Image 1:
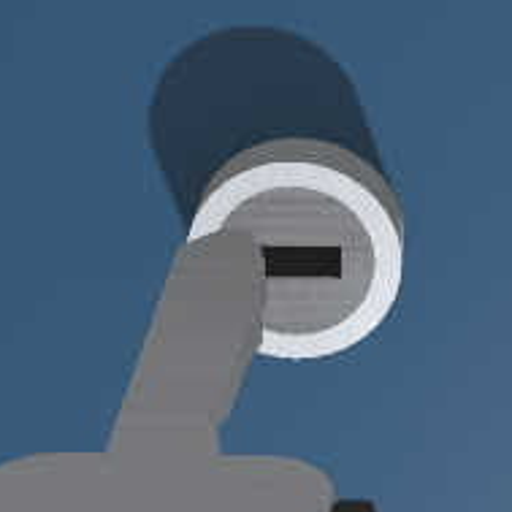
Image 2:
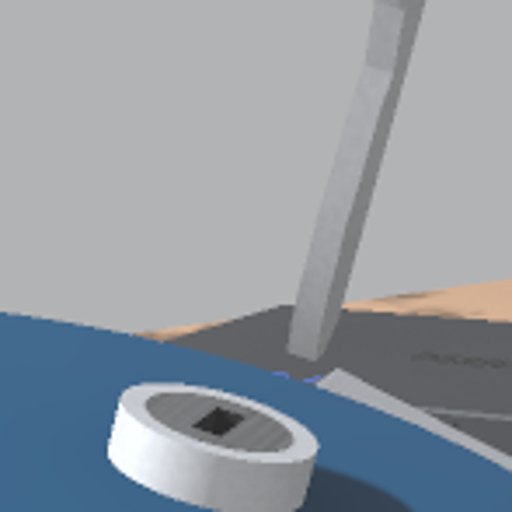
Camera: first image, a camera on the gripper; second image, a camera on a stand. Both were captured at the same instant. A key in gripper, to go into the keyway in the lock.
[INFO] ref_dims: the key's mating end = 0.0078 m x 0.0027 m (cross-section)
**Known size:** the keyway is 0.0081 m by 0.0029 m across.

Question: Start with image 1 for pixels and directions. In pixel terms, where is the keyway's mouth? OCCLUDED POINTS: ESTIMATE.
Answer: [293, 261]
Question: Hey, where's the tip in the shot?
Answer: [233, 245]
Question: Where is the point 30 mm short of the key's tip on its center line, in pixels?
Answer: [173, 452]
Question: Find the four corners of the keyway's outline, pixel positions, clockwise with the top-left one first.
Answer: [245, 245], [341, 246], [341, 278], [246, 276]
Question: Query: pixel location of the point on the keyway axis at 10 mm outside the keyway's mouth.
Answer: [281, 318]
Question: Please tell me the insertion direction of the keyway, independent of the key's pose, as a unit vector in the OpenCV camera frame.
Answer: [0.02, -0.28, 0.96]
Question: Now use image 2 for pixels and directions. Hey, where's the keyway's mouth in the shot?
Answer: [219, 422]
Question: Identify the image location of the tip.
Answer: [304, 354]
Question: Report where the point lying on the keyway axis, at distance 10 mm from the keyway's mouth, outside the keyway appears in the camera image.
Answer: [246, 317]
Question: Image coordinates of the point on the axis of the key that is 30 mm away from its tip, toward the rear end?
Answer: [392, 31]
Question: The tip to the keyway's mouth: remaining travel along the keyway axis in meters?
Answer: 0.0073 m
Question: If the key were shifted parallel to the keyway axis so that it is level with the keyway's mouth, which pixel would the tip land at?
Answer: [284, 429]
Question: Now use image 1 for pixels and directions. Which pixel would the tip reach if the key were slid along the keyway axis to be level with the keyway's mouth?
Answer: [245, 206]
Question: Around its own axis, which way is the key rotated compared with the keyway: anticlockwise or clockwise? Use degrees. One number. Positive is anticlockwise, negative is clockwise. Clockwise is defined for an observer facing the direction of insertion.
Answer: 0
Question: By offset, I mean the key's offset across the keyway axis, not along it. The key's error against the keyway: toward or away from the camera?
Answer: Toward
